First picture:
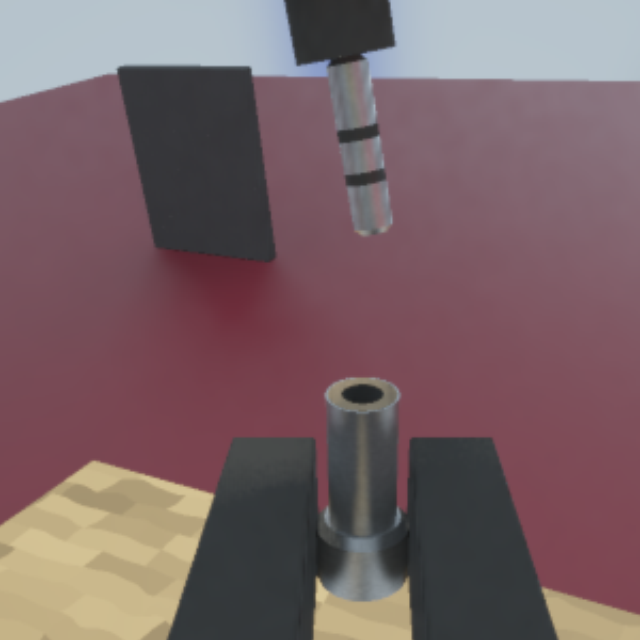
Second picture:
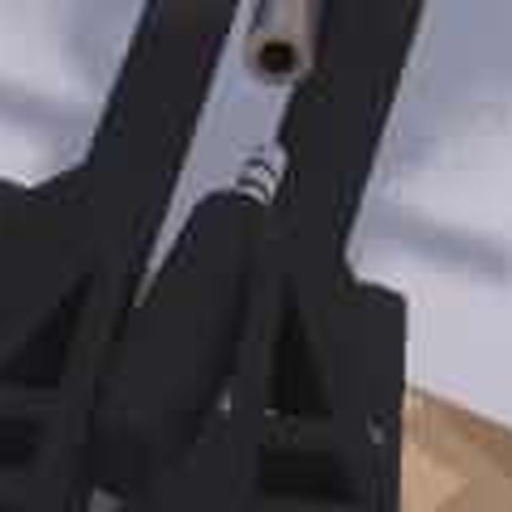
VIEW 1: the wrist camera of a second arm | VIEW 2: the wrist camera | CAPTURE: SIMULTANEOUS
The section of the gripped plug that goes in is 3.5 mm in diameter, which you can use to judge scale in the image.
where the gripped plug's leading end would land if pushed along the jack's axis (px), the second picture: (288, 56)
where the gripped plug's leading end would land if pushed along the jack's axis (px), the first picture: (373, 392)
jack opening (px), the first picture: (362, 394)
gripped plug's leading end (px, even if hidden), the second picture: (270, 156)
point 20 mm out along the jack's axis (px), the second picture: (252, 186)
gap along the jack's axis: 16.0 mm
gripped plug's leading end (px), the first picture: (374, 232)
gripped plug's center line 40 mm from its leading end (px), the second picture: (133, 434)
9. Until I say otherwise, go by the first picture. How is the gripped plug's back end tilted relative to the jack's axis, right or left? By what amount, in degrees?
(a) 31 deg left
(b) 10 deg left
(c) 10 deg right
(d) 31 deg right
b
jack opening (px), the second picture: (277, 56)
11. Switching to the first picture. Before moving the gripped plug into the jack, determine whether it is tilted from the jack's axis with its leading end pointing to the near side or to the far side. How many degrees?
near side, 8 deg
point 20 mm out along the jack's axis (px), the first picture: (362, 186)
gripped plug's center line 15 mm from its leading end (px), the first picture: (343, 42)
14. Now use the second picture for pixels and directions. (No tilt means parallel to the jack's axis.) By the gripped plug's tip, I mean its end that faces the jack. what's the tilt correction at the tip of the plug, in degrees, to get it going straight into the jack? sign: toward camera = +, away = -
+10°
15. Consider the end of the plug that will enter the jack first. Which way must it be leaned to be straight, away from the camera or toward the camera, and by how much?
Toward the camera, 10°
